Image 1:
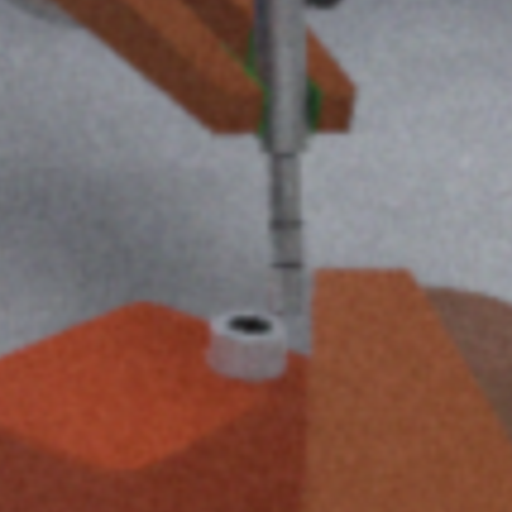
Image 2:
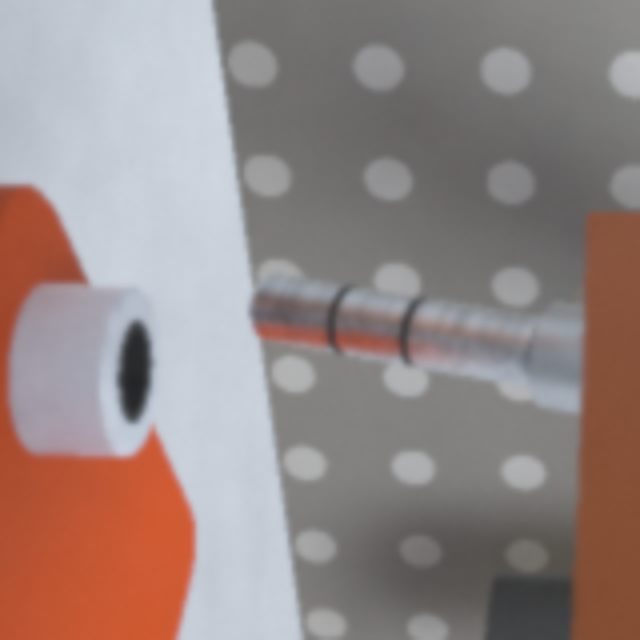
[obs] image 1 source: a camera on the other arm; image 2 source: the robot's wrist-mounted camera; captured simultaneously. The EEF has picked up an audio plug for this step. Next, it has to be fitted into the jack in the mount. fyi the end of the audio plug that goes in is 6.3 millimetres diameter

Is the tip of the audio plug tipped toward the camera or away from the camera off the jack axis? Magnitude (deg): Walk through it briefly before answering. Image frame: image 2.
If it were straight, the audio plug would be seen about 75° from end-on
It's seen about 58° from end-on
Its tail end leans 75 - 58 = 17° toward the camera, so its tip points away from the camera
Answer: 17 deg away
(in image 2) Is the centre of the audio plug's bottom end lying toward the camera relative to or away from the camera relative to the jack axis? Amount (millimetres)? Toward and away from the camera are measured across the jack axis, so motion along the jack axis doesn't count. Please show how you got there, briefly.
Image 2: tip at (261, 305), jack at (135, 371)
Image 1: tip at (288, 315), jack at (250, 325)
Let g be the gap along the axis, d the offset away from image 2's camera, and s the offset downward in image 2
s ≈ -6.5 mm
In image 2 it looks 11.2 mm out along the axis: 0.95 g + 0.32 d + 0.01 s = 11.2
In image 1 it looks 2.5 mm out along the axis: 0.92 g - 0.38 d - 0.01 s = 2.5
Solving: g = 7.7 mm, d = 12.3 mm
Answer: 12.3 mm away
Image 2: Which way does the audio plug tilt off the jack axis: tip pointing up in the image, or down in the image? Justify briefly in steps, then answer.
Tip at (261, 305)
30 mm back along its center line: (550, 354)
If it were straight, that would be at (577, 316)
The difference has a component of 39.6 px down in the image
At about 11.02 px/mm, that's 39.6 / 11.02 = 3.6 mm
Its tail end leans asin(3.6 / 30) = 7° that way, so its tip points up in the image
Answer: Up
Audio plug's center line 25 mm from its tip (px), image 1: (284, 180)
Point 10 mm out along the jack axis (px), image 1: (254, 277)
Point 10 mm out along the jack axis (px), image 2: (247, 376)
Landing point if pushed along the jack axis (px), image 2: (181, 302)
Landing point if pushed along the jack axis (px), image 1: (284, 353)
